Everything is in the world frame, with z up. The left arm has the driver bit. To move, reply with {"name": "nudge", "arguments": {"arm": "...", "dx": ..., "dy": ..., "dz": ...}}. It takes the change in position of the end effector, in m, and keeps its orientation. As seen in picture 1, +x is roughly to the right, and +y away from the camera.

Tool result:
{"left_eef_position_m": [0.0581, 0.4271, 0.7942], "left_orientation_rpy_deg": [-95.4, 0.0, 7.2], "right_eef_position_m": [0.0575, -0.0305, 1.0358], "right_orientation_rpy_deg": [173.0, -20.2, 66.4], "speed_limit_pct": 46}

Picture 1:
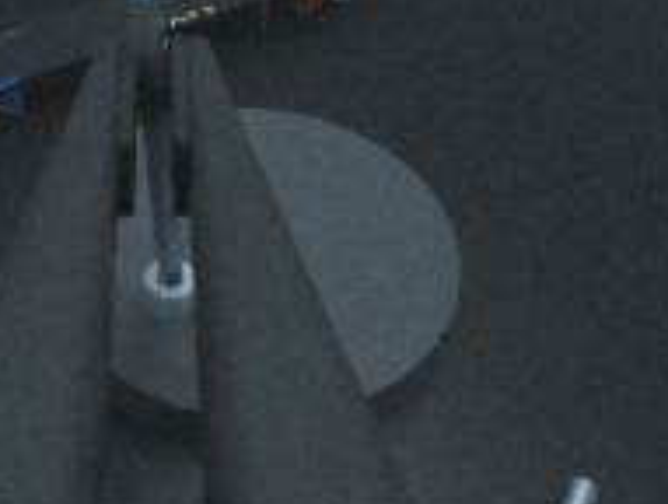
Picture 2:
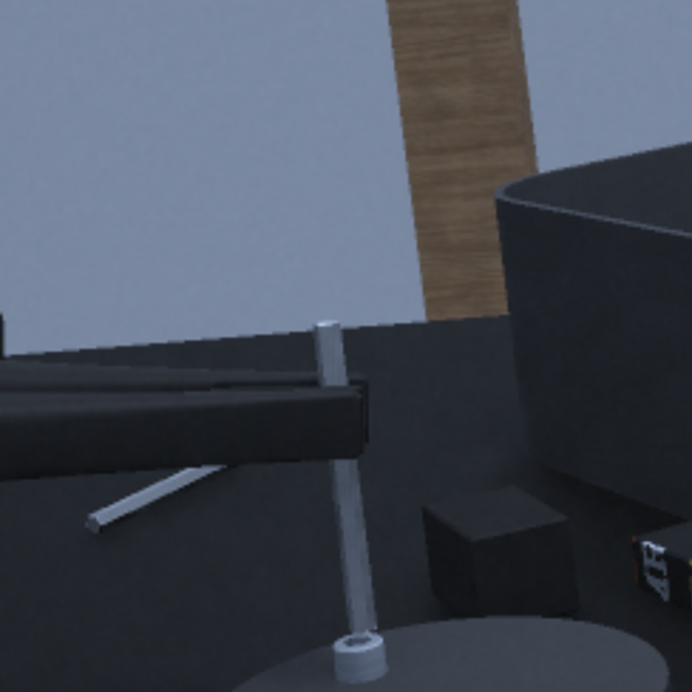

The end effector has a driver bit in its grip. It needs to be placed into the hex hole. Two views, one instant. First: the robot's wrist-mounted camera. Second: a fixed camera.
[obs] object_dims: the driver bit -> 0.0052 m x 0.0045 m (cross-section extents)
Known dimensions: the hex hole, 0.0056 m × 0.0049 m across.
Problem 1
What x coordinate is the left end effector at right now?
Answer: 0.0581
